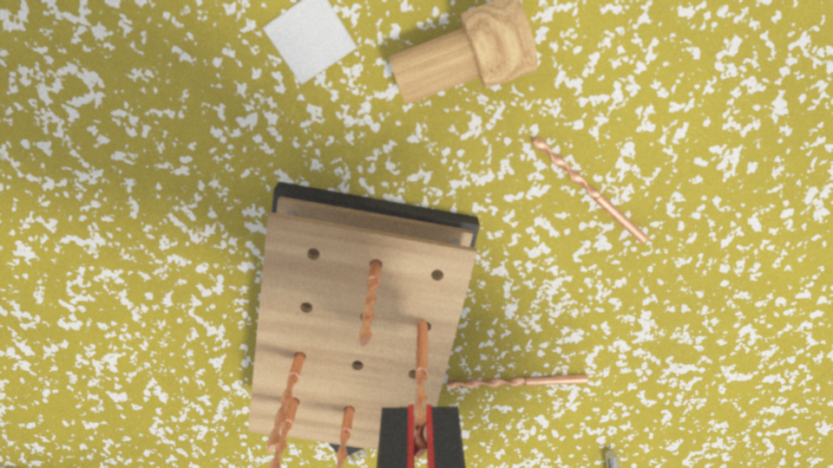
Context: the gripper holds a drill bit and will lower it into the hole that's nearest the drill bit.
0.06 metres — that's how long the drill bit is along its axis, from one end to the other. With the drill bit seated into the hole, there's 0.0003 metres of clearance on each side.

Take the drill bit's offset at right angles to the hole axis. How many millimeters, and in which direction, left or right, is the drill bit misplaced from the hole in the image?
1.0 mm, left

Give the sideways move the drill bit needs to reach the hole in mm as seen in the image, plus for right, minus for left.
+1.0 mm

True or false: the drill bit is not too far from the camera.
True
